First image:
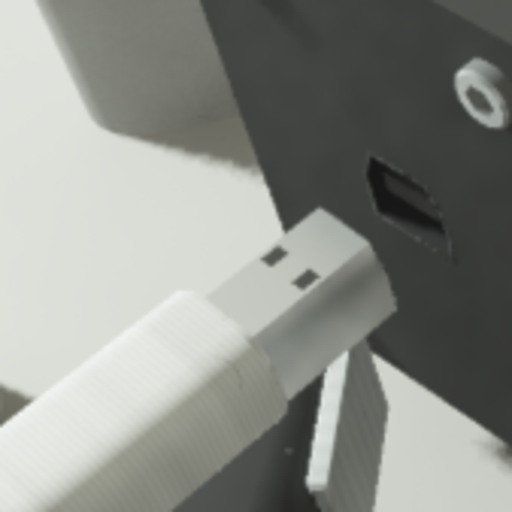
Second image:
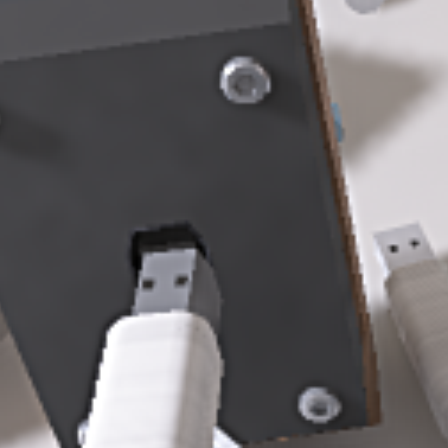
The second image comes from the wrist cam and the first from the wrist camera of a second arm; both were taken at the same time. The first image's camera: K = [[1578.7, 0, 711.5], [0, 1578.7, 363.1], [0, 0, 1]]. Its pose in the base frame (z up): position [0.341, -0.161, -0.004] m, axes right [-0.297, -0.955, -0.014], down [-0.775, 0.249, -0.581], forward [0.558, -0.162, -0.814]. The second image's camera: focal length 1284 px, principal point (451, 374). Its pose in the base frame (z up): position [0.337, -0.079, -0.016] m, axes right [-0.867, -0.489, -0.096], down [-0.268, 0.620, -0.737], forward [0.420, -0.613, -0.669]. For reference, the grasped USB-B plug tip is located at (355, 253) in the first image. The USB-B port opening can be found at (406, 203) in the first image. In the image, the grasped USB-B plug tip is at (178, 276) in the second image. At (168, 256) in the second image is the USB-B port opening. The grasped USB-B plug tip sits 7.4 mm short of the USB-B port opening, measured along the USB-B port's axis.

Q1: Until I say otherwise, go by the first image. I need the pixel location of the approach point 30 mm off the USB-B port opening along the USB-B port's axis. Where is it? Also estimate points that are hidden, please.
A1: (123, 449)

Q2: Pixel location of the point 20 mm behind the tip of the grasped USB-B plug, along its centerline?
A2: (153, 417)

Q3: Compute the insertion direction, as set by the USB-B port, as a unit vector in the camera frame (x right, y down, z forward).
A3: [0.61, -0.65, 0.45]

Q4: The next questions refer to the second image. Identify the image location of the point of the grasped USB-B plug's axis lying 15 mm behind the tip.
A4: (163, 367)

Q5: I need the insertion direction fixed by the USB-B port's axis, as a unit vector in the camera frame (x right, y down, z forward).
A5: [-0.10, -0.66, 0.74]

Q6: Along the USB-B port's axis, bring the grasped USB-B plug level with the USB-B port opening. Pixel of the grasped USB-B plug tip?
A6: (182, 237)

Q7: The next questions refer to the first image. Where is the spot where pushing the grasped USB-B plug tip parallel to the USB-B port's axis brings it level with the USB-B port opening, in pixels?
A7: (420, 197)

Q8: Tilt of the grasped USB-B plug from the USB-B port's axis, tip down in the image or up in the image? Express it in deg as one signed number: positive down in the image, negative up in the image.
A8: 2

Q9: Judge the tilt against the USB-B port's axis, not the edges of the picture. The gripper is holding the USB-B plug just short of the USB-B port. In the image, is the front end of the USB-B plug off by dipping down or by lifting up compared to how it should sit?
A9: down

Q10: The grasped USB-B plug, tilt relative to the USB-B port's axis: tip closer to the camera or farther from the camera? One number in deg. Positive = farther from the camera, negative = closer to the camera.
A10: -2

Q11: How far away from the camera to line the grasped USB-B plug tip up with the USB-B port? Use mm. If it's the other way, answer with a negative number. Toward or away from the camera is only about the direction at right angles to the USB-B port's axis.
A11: 3.1

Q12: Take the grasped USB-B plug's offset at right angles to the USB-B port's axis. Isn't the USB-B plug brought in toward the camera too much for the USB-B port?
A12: Yes

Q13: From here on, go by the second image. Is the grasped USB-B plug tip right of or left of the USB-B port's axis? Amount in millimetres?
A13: 1.3 mm right
